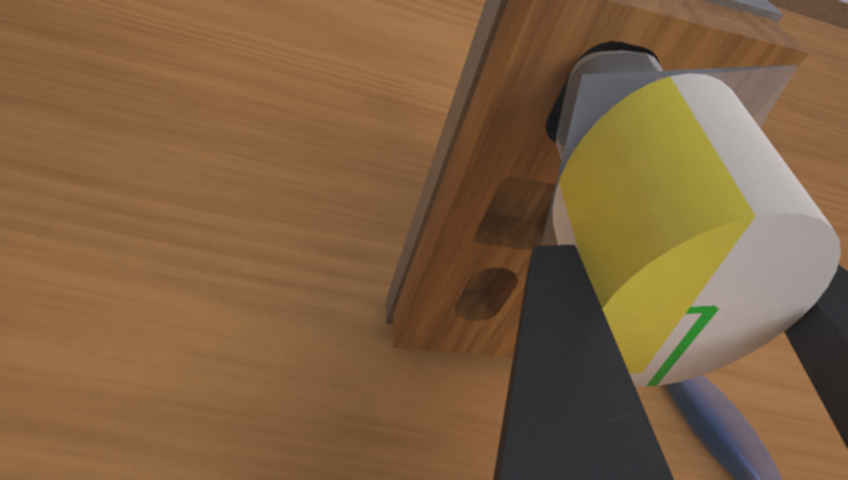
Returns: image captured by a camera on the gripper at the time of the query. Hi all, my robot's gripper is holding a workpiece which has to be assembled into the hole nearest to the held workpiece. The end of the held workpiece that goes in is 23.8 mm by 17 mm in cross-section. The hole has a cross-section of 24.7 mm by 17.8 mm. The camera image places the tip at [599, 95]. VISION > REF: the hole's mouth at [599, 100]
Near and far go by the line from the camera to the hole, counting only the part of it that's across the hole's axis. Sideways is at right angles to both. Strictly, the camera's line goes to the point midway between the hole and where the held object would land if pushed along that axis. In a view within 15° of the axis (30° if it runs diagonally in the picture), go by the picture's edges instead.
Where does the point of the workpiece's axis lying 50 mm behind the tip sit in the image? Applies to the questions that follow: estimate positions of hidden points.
[691, 309]
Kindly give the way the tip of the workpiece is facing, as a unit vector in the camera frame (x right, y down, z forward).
[-0.03, -0.77, 0.64]
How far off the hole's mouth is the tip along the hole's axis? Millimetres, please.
1.4 mm
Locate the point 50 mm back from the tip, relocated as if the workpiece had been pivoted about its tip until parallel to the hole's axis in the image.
[700, 302]
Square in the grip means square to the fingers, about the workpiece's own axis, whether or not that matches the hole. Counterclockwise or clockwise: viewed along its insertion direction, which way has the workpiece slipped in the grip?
It has slipped counterclockwise in the grip.
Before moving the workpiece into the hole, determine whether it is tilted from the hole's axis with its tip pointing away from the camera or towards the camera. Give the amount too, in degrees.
Towards, 1.2°
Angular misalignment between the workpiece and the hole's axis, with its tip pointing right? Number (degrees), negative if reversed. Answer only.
+1.5
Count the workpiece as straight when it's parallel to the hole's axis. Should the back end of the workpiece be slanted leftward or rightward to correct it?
It should be slanted rightward.
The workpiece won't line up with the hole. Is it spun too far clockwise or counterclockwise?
It's spun 15.9° too far counterclockwise.
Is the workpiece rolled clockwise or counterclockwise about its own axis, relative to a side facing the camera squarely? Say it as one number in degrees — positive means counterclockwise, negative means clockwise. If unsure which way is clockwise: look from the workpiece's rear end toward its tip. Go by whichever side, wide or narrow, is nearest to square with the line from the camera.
-31.0
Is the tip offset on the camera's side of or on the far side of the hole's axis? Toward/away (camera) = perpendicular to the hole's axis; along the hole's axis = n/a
Camera's side
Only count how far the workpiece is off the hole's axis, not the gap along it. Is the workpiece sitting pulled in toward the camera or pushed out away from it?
Pulled in toward the camera, 2.4 mm.
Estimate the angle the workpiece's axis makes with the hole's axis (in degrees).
1.9°
